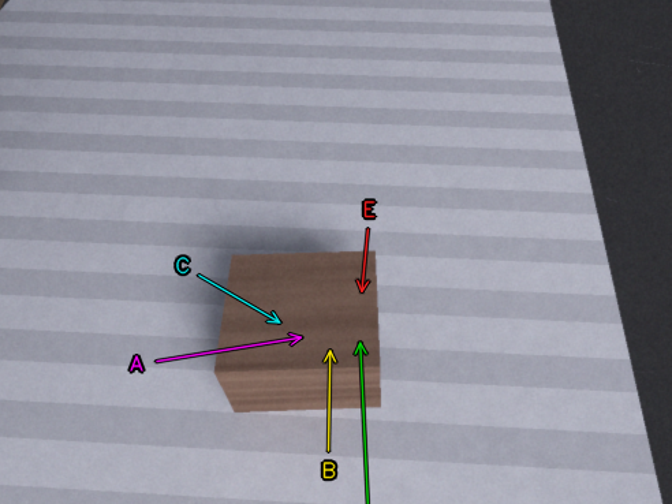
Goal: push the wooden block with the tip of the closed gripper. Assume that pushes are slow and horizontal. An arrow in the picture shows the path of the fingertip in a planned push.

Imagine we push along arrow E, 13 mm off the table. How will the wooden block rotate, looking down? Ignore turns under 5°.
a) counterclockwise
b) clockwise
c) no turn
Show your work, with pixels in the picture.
The push goes from (367, 228) to (361, 291).
In the picture, it goes mostly down.
The center of mass is at (305, 330).
The push's line passes right of the center of mass.
Pushing down, right of the center of mass, turns it clockwise.
Answer: b
